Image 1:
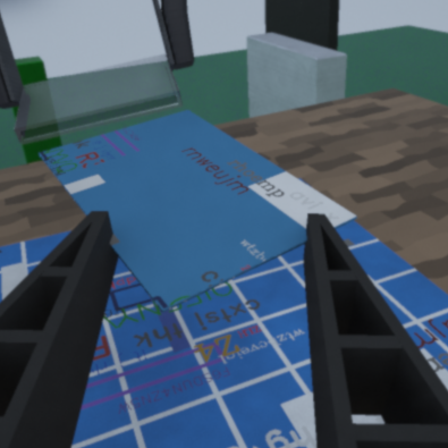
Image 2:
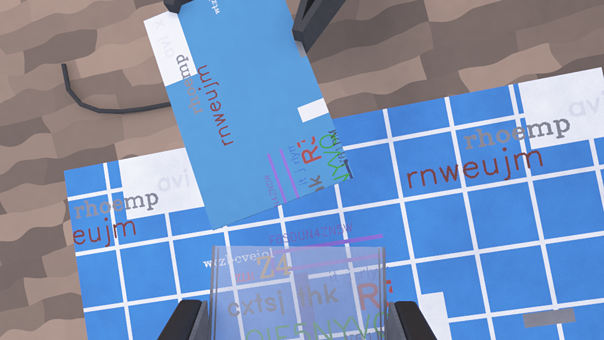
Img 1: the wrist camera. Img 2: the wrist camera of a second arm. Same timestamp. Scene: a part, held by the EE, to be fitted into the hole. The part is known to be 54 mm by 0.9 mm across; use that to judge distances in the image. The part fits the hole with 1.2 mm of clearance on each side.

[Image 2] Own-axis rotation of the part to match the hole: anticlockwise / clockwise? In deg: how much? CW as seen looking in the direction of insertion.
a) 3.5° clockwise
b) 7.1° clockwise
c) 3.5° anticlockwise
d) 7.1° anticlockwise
d

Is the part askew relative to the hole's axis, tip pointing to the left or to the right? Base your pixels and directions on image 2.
Right

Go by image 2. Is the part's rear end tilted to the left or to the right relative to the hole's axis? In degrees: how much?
20.6° left

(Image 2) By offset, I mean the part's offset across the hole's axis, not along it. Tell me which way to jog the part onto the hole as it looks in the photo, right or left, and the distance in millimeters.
Right, 6 millimeters

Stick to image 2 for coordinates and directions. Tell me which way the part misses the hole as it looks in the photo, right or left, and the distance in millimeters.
Left, 6 millimeters

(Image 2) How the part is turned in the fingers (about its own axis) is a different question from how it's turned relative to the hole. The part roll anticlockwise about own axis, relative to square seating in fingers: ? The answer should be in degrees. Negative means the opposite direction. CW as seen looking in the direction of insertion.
+2.5

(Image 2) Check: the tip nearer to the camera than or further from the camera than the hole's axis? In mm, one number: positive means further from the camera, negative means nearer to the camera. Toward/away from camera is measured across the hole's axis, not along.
-1
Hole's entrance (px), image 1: (100, 117)
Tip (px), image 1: (118, 130)
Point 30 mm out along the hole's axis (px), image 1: (103, 159)
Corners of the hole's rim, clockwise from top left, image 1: (20, 132), (175, 95), (177, 103), (23, 139)
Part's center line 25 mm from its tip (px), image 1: (150, 158)
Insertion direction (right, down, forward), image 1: [-0.25, -0.58, 0.77]
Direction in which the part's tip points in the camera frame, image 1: [-0.57, -0.44, 0.69]
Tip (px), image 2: (282, 204)
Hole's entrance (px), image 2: (298, 246)
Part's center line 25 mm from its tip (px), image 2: (259, 139)
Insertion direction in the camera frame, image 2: [-0.01, 0.98, -0.18]
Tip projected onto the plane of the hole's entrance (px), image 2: (282, 246)
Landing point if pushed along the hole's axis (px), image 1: (116, 111)
